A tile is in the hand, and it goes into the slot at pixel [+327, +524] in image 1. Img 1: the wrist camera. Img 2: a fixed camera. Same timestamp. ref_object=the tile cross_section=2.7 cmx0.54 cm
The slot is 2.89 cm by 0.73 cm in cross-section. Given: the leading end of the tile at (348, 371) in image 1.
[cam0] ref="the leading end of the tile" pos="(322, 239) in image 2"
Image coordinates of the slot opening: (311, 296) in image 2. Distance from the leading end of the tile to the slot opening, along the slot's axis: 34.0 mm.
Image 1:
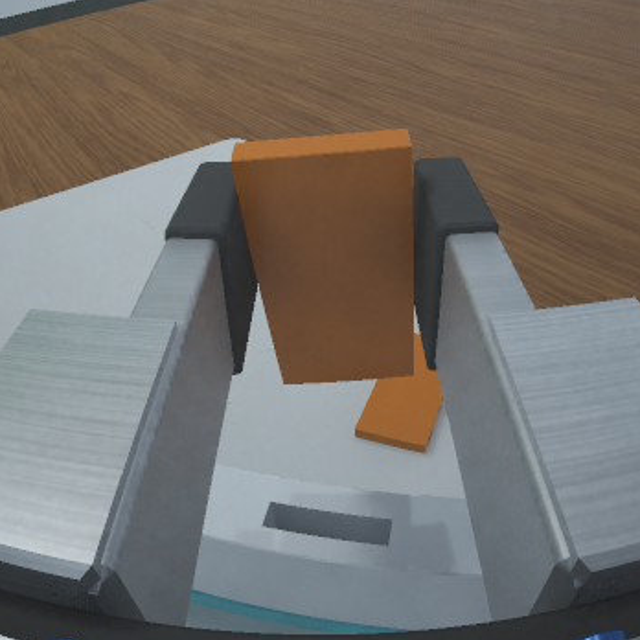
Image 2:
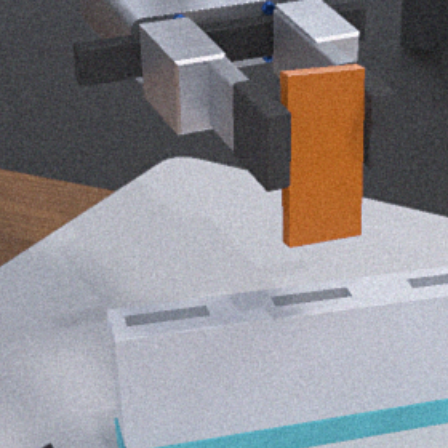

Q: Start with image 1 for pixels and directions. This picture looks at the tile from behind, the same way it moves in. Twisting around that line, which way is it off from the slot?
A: Counterclockwise.
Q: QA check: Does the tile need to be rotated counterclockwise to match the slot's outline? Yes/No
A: No
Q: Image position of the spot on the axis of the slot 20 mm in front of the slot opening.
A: (322, 482)
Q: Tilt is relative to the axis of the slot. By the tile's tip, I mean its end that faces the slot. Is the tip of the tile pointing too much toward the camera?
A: No
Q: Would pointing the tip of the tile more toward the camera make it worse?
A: No
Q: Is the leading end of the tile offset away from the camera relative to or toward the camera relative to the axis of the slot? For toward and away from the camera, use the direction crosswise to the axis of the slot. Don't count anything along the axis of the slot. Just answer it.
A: Away
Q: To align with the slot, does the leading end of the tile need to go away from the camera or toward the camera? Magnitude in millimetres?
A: 19.2 mm toward
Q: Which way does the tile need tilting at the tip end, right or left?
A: Left
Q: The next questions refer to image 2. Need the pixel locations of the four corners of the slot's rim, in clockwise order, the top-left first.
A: (270, 296), (346, 286), (352, 296), (275, 306)
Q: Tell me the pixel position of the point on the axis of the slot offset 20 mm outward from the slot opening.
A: (311, 247)
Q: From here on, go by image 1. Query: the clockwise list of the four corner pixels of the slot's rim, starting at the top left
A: (270, 501), (392, 519), (388, 545), (261, 526)
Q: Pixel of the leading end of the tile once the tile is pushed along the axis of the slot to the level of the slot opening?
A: (351, 457)
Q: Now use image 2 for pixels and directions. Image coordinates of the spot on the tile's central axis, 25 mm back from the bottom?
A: (322, 167)
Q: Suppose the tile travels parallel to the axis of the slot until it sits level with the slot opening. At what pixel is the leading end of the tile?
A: (322, 325)
